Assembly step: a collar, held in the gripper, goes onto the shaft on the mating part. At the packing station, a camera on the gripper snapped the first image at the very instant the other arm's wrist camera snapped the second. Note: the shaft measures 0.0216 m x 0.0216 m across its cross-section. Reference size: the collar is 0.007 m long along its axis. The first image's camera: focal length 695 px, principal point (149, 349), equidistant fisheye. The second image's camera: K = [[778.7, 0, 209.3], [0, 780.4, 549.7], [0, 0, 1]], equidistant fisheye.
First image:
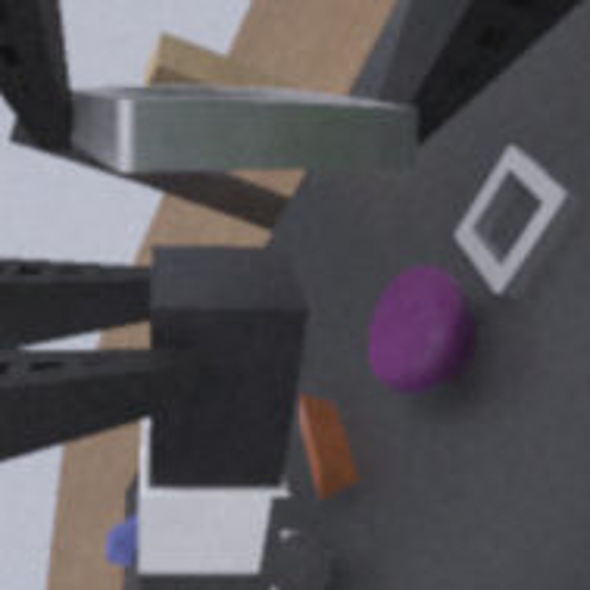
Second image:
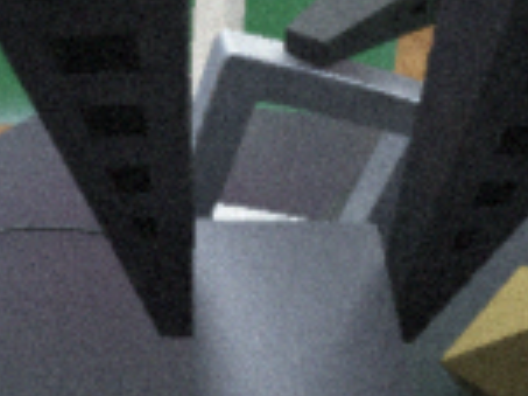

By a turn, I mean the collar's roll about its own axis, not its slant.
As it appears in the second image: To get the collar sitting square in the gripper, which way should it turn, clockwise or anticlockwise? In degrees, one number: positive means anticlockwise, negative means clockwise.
16.5
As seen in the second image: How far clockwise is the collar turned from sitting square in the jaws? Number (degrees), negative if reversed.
16.5
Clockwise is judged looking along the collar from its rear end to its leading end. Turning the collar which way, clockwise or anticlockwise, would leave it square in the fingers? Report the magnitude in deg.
Clockwise, 16.5°
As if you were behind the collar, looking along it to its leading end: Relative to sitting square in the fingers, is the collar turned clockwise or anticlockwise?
Anticlockwise
